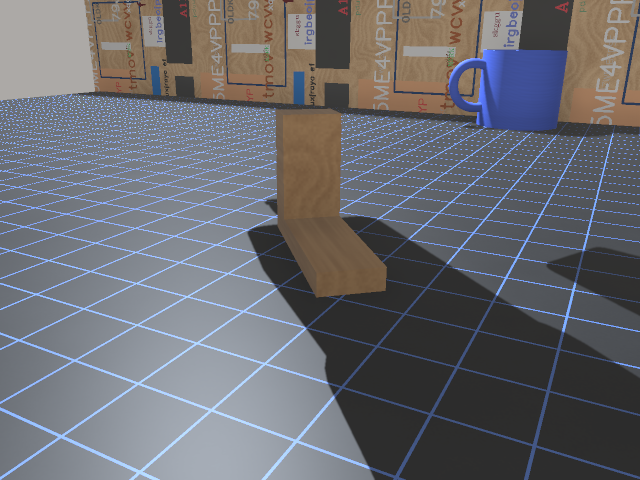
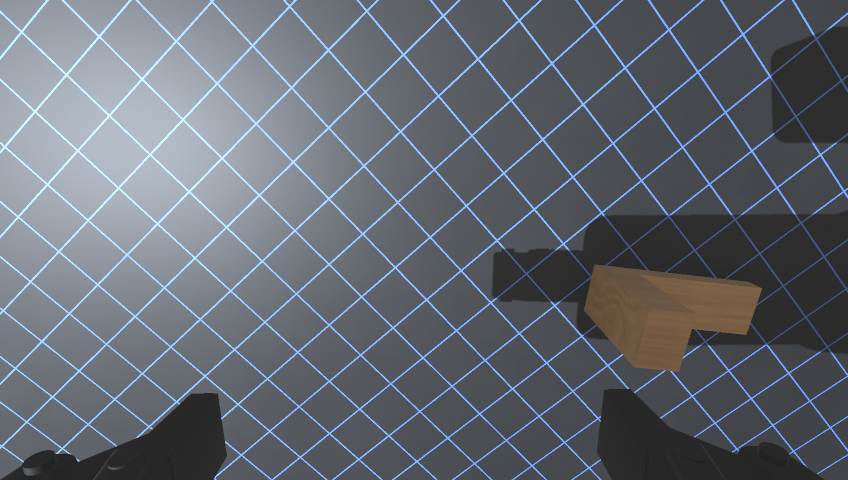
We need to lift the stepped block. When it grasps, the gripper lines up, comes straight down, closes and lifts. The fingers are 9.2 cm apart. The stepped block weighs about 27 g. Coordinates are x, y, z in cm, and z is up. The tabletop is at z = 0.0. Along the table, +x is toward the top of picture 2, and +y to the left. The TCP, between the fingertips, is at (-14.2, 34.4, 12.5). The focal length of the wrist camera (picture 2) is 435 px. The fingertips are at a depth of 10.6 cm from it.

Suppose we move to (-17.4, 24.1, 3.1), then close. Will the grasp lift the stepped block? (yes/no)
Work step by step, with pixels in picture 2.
Open fingertips: (536, 348) and (729, 346)
Their height above the table: 3.1 cm
Way in: clear.
The fingers overlap it by 2.6 cm from their tips.
Width at the pads: 1.9 cm
Once gripped, the pads press on it head-on.
Weight: about 27 g
Center of mass: (653, 307), 1.9 cm horizontally from the middle of where it's gripped
The pads can hold that.
Answer: yes

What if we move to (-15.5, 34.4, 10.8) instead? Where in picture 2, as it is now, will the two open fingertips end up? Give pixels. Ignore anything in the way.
(253, 423) and (572, 420)

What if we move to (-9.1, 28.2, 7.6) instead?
(462, 188) and (745, 186)

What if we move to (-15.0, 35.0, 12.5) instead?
(203, 453) and (573, 448)

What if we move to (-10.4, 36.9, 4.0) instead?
(241, 207) and (465, 205)

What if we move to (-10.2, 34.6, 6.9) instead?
(273, 216) and (541, 215)

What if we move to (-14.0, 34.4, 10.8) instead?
(248, 379) and (576, 376)

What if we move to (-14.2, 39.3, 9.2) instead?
(112, 356) and (405, 354)
